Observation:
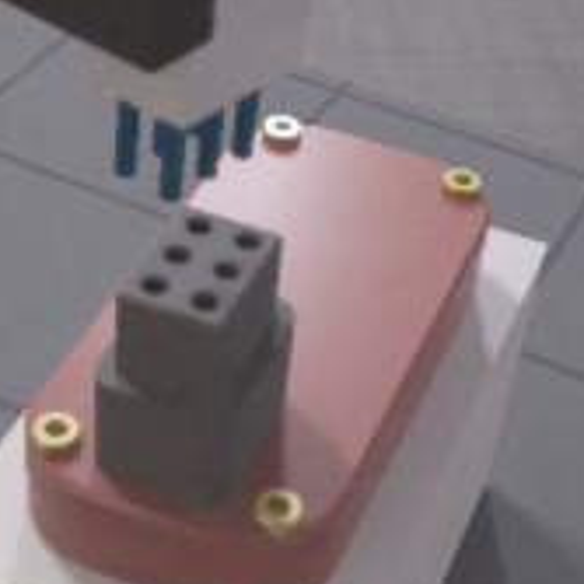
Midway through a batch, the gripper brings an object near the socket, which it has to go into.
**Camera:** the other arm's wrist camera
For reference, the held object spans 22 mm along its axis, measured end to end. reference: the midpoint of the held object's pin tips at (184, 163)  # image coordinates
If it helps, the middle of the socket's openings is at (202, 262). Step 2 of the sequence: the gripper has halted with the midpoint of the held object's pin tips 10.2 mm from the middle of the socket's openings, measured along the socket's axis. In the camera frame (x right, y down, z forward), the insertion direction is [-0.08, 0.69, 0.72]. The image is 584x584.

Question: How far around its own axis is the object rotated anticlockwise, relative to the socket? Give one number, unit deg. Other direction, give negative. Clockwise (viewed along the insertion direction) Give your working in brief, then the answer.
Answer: Across its tip, its midline runs from (156, 148) to (212, 177)
Matched to the socket, that would run from (151, 152) to (217, 173)
So it's rolled about 16° clockwise
So: -16

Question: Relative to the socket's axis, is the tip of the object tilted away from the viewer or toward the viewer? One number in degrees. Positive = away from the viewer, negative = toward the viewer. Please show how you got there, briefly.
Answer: Tip at (184, 163)
10 mm back along its center line: (193, 60)
If it were straight, that would be at (189, 63)
The difference has a component of 3.4 px away from the viewer
At about 6.24 px/mm, that's 3.4 / 6.24 = 0.5 mm
Its top leans asin(0.5 / 10) = 3° that way, so its tip points toward the viewer
So: -3

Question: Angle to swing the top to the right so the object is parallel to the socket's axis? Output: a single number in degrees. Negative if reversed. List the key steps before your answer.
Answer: Tip at (184, 163)
10 mm back along its center line: (193, 60)
If it were straight, that would be at (189, 63)
The difference has a component of 4.4 px to the right
At about 11.85 px/mm, that's 4.4 / 11.85 = 0.4 mm
Its top leans asin(0.4 / 10) = 2° that way, so its tip points to the left
So: -2

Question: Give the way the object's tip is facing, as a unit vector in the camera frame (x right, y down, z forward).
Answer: [-0.12, 0.73, 0.68]

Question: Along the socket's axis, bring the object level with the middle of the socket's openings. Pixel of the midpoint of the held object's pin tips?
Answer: (179, 254)
